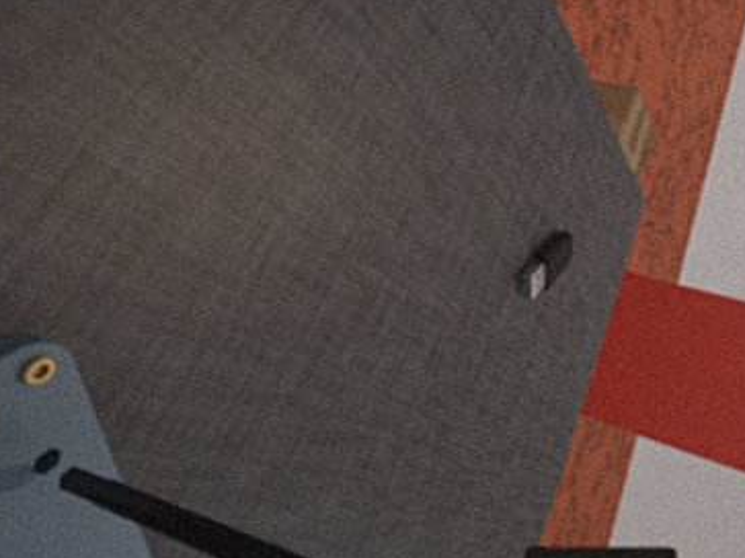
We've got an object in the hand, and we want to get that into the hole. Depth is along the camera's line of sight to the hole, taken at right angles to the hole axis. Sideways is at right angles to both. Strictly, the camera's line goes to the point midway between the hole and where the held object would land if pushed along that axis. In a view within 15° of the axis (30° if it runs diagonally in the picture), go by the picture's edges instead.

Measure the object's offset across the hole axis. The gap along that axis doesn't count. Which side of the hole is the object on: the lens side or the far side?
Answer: the far side
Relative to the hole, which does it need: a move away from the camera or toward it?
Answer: toward
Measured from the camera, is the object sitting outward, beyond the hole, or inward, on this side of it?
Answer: Outward
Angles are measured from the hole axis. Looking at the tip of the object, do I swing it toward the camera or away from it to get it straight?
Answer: Toward
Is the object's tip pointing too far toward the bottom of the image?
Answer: Yes
